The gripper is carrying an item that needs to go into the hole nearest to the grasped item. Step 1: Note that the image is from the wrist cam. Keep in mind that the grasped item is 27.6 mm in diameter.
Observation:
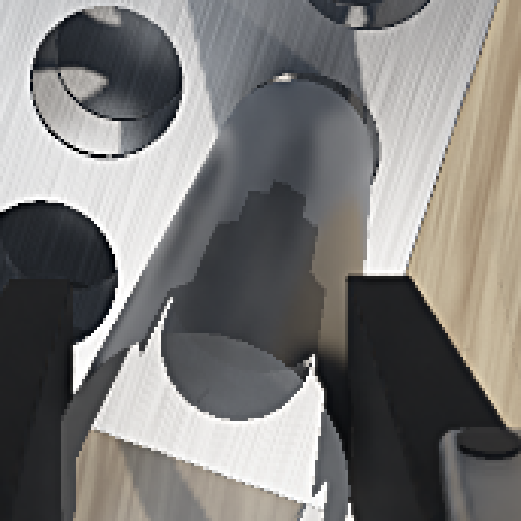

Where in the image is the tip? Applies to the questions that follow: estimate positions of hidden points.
(295, 155)

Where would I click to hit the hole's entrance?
(302, 149)

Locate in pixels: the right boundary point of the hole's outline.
(380, 150)

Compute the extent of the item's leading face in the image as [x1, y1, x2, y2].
[227, 86, 364, 223]

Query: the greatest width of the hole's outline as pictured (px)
155

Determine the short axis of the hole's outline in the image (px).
152

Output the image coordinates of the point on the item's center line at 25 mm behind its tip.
(285, 189)

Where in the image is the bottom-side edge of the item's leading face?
(295, 223)

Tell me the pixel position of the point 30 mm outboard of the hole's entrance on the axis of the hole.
(308, 191)

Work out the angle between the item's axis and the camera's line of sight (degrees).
13

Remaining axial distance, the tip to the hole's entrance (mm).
Can't tell exactly when looking along the axis: about 0 to 18 mm. A look from the side would settle it.

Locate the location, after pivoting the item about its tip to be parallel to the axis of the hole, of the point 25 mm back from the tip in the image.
(299, 190)

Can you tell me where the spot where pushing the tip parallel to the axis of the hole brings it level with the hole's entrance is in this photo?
(294, 148)

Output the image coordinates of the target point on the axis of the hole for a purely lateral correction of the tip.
(303, 155)

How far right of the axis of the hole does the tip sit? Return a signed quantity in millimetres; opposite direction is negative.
-1.4

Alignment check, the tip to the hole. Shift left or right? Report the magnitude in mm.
1.4 mm right

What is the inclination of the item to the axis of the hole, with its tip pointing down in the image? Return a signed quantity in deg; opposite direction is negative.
0

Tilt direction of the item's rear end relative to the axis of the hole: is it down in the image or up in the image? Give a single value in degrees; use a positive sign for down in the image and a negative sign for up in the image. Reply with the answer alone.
0

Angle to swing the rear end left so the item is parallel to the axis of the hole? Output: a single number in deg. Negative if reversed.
-5

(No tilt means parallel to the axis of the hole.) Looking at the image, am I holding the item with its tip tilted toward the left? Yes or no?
No
